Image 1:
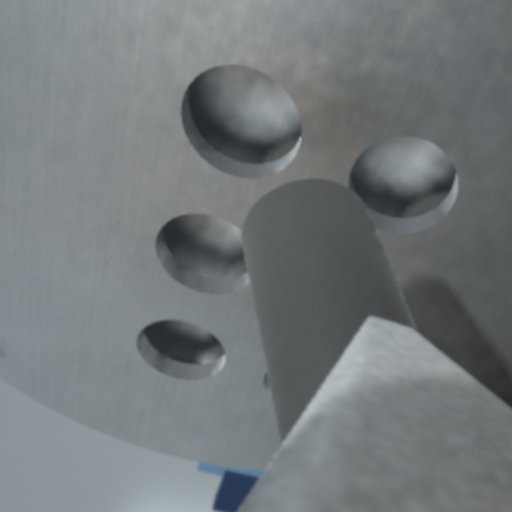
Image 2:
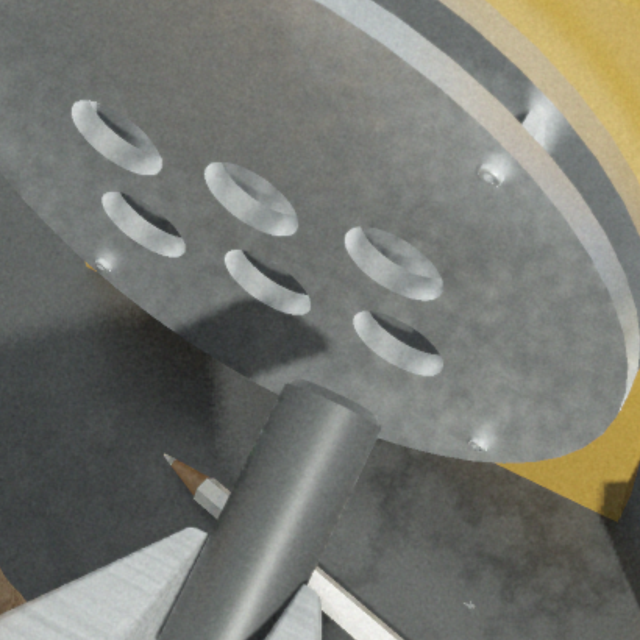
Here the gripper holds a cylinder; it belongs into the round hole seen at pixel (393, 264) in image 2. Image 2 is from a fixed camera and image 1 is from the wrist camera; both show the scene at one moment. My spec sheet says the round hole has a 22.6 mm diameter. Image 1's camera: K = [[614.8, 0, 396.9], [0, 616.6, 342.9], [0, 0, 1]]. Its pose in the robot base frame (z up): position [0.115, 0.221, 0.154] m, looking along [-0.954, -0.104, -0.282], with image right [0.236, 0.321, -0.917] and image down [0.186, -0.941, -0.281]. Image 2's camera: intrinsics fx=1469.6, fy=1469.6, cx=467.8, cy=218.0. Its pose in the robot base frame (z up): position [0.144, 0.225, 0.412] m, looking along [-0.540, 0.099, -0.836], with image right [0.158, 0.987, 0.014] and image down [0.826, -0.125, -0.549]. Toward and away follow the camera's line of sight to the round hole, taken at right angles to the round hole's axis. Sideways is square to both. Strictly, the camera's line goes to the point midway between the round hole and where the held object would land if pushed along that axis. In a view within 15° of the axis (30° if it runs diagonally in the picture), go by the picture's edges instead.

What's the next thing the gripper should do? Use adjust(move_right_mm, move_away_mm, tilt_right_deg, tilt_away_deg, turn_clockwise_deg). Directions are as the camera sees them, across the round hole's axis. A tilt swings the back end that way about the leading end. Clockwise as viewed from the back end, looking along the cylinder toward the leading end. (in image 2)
adjust(-4.8, -14.5, -7, -16, 0)

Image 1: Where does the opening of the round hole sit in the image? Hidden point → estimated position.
[242, 125]

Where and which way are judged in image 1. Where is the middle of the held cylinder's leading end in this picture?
[305, 226]

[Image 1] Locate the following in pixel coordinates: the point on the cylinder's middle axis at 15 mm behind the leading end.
[323, 288]

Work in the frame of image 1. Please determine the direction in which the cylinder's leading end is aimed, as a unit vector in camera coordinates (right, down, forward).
[-0.28, -0.74, 0.61]

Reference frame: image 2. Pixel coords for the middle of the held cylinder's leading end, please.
[337, 397]

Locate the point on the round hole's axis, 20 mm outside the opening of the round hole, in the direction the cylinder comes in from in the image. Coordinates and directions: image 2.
[344, 341]

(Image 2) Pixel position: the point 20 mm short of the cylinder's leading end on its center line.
[293, 489]

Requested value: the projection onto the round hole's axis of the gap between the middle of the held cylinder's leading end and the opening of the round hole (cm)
2.50 cm

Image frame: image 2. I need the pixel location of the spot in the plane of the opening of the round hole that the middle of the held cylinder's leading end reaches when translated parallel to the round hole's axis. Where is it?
[396, 302]

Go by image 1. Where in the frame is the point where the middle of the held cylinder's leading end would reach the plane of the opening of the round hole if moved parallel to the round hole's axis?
[318, 153]
